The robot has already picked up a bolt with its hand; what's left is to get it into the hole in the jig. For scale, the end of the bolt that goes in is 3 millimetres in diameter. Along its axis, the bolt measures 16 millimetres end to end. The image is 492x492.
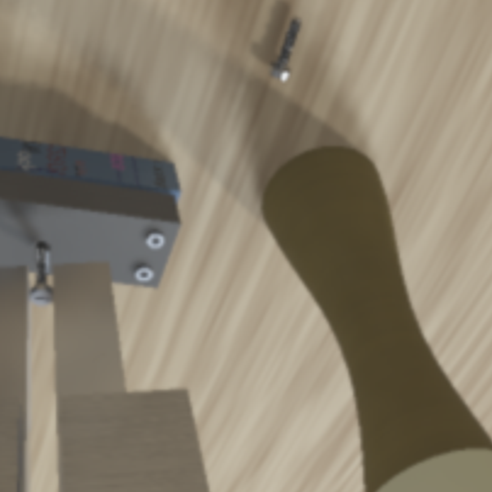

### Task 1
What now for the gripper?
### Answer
It's lined up and straight, so push it straight in.

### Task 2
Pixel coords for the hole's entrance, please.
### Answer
(41, 247)

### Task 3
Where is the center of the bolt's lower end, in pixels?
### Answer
(41, 253)

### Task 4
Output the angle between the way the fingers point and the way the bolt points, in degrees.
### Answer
9°

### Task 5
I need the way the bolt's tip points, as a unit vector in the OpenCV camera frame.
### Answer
[-0.04, -0.63, 0.77]

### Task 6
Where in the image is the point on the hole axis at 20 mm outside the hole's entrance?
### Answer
(42, 302)

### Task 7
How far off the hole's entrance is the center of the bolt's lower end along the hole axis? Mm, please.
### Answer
2.1 mm

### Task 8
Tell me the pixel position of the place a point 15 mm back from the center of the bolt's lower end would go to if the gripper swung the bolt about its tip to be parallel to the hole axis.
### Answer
(42, 294)

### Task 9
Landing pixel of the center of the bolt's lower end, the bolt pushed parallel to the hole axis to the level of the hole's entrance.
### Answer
(41, 247)
